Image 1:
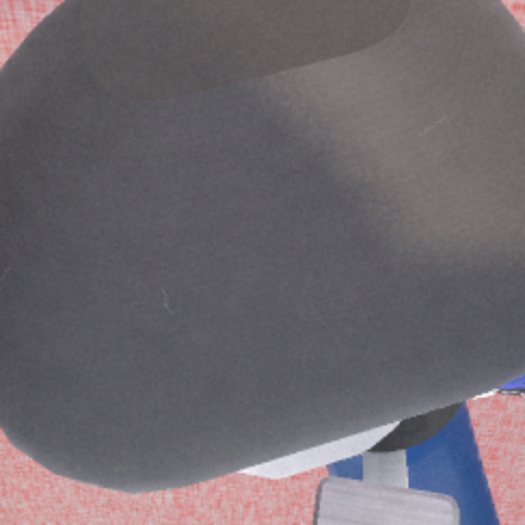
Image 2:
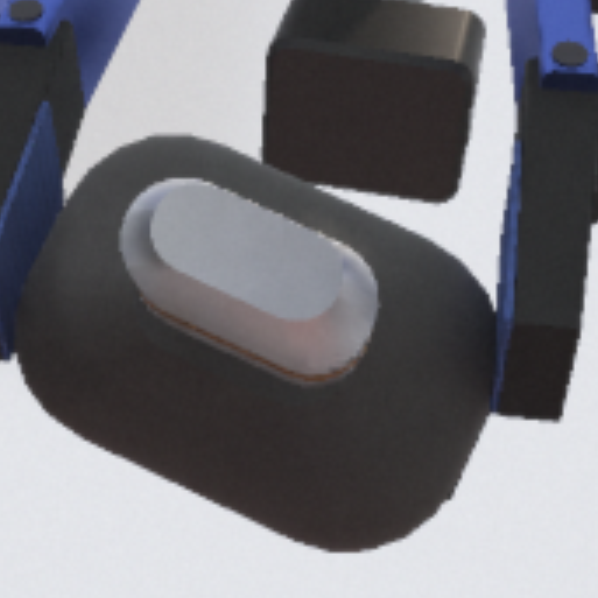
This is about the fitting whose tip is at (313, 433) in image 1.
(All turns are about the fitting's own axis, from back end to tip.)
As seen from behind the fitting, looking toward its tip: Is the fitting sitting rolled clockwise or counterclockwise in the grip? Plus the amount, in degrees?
Counterclockwise, 19°

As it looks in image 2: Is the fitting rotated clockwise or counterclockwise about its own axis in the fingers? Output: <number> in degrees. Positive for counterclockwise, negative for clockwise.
-19

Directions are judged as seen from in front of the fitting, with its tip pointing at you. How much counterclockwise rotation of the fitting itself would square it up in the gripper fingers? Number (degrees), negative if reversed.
+19

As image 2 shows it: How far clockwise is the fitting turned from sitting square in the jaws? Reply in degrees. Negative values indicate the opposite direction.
+19
